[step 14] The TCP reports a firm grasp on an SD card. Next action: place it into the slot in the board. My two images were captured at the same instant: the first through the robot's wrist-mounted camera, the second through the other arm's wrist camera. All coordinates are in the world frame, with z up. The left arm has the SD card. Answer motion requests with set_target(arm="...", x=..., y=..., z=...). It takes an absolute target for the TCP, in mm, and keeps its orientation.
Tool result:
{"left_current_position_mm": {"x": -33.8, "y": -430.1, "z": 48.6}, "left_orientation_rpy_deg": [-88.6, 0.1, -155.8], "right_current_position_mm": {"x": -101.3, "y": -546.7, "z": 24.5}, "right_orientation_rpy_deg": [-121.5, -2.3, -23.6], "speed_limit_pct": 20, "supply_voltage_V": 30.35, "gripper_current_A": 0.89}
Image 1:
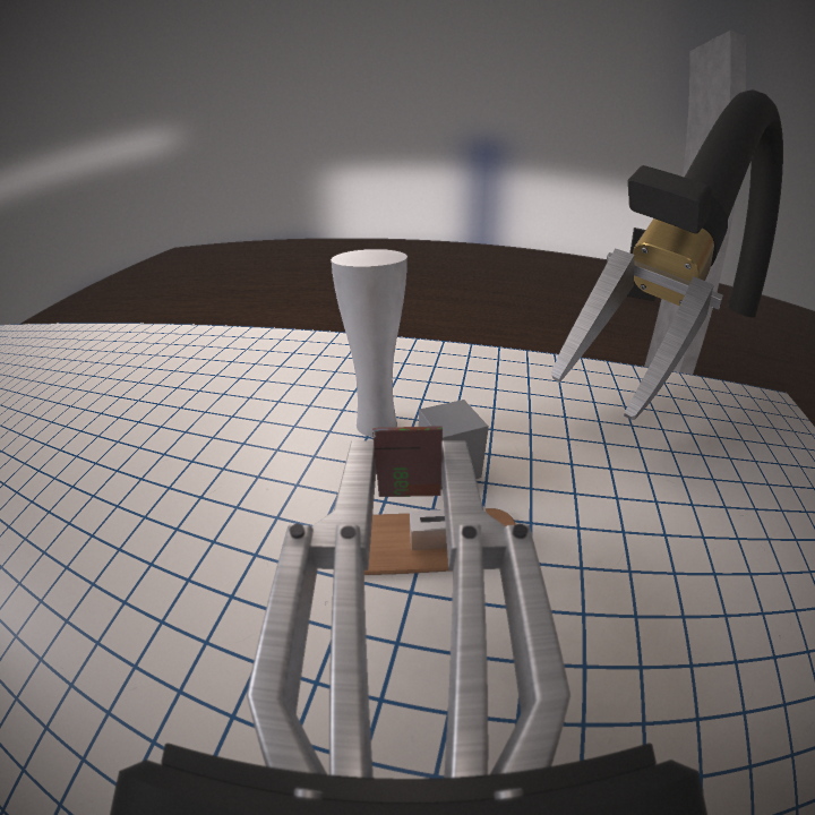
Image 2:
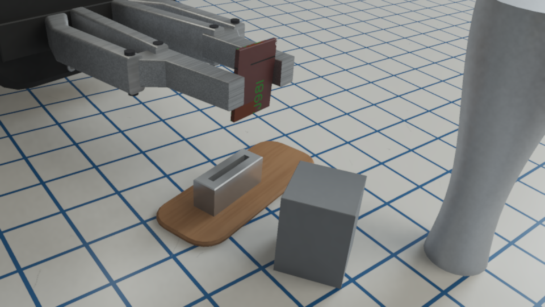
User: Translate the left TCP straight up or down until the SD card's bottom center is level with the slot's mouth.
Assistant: set_target(arm="left", x=-33.8, y=-430.1, z=30.1)
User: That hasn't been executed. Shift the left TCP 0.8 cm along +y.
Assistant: set_target(arm="left", x=-33.8, y=-422.1, z=48.6)
